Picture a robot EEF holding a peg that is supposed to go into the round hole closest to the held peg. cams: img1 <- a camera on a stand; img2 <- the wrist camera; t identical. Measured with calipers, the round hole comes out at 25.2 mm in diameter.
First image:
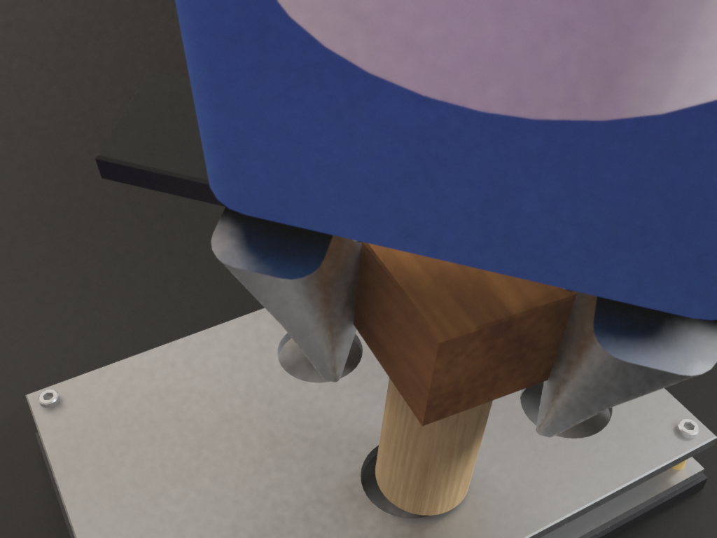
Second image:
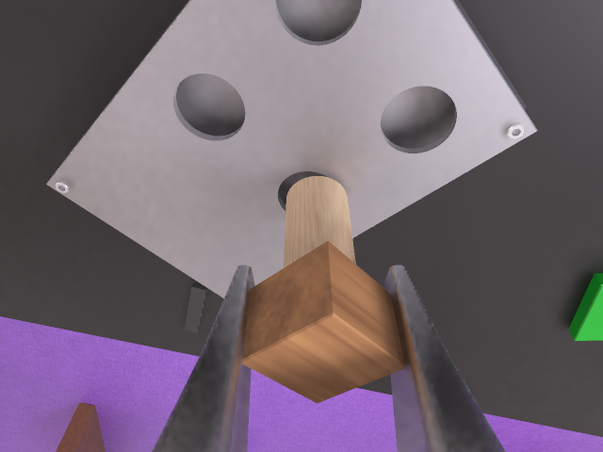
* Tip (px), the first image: [422, 473]
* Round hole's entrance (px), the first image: [409, 475]
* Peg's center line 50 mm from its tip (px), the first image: [451, 337]
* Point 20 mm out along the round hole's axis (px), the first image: [412, 426]
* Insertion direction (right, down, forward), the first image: [0.00, 0.76, 0.65]
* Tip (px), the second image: [316, 200]
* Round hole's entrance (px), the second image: [308, 197]
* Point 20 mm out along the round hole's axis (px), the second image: [305, 231]
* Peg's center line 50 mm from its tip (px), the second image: [321, 302]
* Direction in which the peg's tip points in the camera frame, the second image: [0.00, -0.67, 0.74]
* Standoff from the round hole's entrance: 2.0 mm
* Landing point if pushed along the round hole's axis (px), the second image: [317, 197]
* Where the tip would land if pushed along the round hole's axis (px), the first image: [422, 478]

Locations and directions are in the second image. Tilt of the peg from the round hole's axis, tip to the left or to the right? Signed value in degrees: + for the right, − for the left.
-5

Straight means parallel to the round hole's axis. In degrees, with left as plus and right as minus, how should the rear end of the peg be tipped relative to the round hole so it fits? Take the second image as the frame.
+5°

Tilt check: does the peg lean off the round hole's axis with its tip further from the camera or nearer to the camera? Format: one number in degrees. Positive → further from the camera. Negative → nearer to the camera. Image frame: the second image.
+1

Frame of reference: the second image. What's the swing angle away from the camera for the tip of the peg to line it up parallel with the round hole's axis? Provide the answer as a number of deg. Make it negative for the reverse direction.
-1
